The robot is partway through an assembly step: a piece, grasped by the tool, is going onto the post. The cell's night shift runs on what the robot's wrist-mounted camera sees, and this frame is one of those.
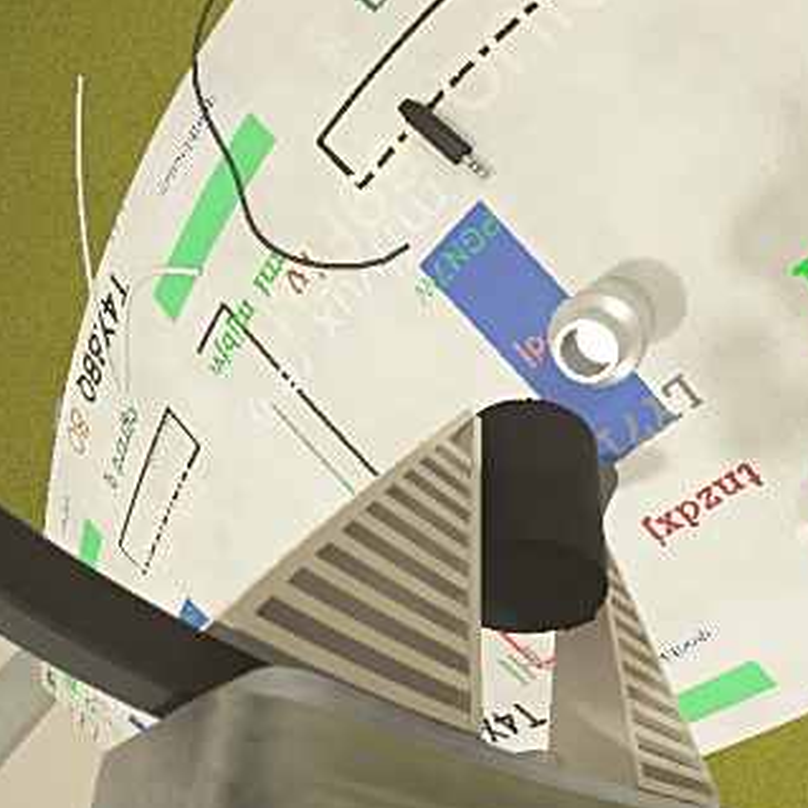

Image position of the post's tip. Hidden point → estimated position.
(586,351)

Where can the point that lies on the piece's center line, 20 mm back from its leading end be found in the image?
(523,538)

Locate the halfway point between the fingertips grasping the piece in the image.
(525,478)

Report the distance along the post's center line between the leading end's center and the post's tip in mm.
Can't tell exactly from this far: probably 74 to 95 mm. A closer look would settle it.

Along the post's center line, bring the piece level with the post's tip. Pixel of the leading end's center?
(608,341)

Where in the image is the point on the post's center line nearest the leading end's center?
(491,468)

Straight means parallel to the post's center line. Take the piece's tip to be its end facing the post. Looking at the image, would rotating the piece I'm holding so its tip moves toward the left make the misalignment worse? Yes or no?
Yes

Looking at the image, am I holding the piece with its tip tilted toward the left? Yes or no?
Yes

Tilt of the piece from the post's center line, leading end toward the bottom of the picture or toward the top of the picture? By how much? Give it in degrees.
19° up

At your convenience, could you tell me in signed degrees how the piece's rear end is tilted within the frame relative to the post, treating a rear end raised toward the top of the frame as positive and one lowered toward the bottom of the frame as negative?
-19°

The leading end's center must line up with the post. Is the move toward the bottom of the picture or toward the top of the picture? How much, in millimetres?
3.8 mm down
